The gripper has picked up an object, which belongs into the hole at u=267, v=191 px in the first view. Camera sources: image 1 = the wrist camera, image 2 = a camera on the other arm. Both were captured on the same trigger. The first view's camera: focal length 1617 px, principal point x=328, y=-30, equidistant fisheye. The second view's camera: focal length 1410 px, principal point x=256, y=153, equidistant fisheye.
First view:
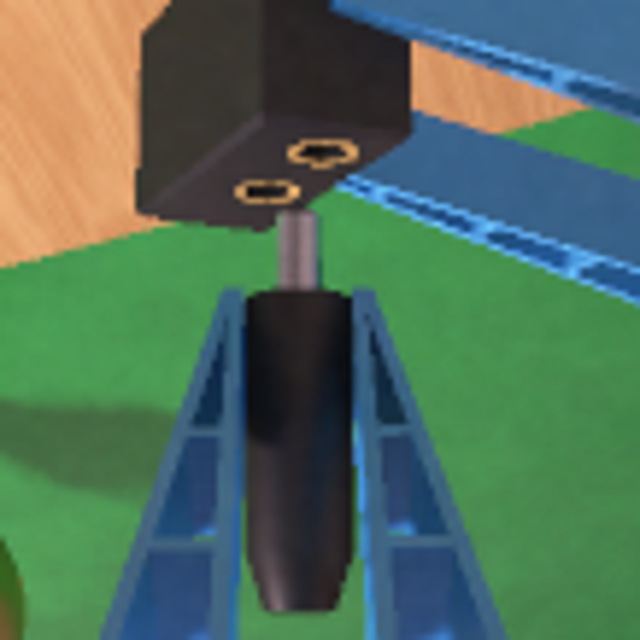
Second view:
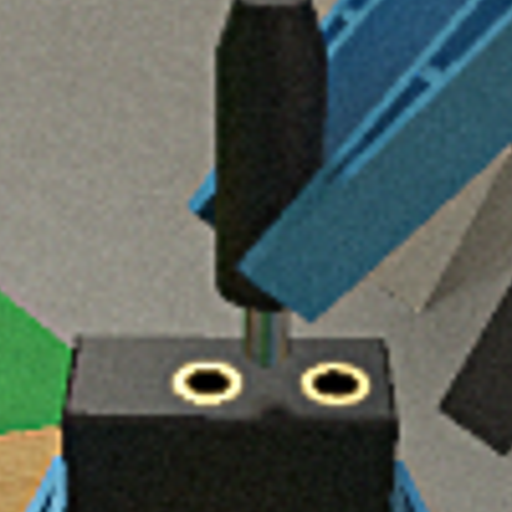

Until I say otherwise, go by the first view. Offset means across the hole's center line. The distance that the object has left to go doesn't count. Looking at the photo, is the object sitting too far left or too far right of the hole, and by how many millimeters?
Too far right, 4 mm
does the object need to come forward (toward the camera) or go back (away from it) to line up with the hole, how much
back, 6 mm
